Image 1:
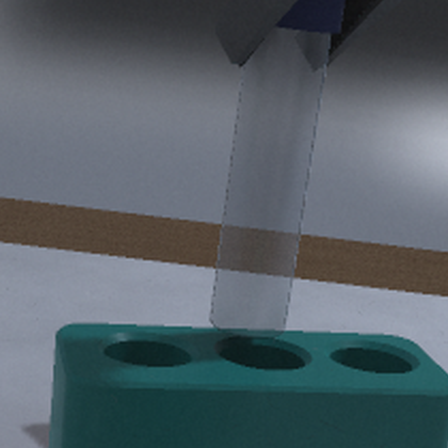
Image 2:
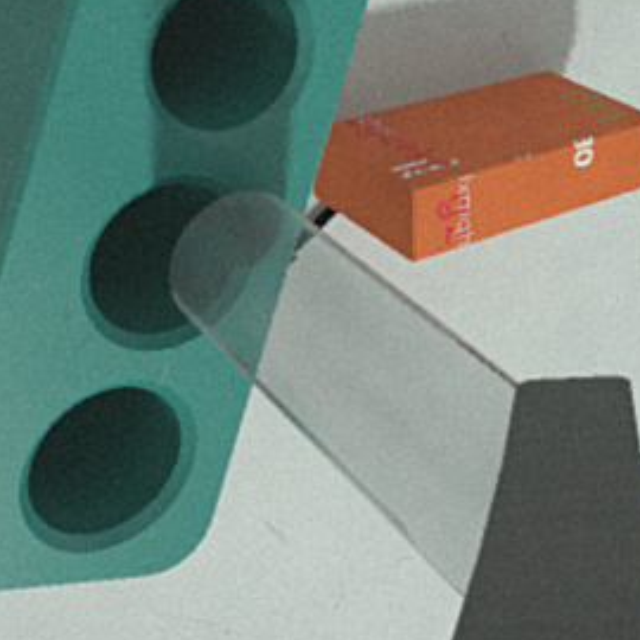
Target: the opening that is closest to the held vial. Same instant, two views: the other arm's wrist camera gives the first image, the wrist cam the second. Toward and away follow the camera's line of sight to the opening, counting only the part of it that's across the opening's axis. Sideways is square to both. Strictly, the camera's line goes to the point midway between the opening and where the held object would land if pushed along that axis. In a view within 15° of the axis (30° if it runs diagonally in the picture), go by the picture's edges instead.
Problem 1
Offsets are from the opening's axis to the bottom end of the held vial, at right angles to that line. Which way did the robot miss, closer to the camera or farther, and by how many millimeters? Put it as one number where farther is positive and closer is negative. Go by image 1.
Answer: +5.5 mm
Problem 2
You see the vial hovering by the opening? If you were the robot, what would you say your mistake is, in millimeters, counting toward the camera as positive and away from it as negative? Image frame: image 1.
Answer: -5.5 mm
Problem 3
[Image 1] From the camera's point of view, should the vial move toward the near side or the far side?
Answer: Toward the near side.
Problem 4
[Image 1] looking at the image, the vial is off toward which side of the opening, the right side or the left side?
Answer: the left side
